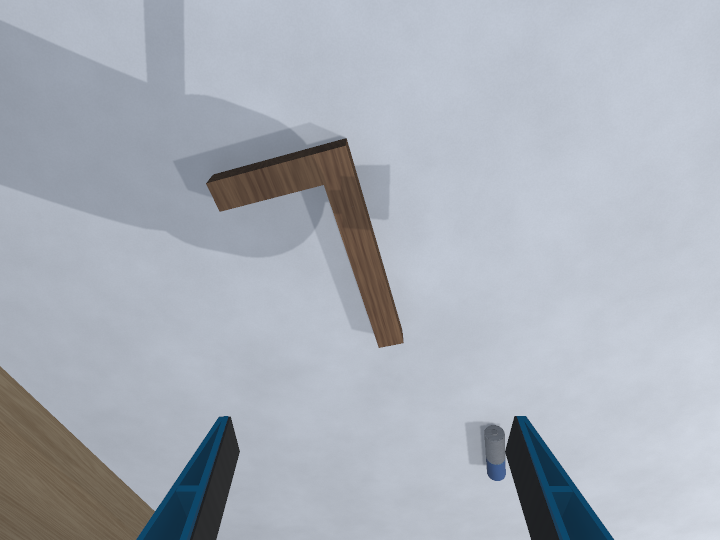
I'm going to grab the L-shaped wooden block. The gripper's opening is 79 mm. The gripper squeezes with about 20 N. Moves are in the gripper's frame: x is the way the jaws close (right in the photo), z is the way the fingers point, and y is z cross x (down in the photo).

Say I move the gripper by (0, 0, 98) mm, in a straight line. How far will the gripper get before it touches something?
All the way

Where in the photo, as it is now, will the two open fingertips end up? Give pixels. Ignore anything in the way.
(286, 258) and (452, 257)

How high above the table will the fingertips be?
35 mm
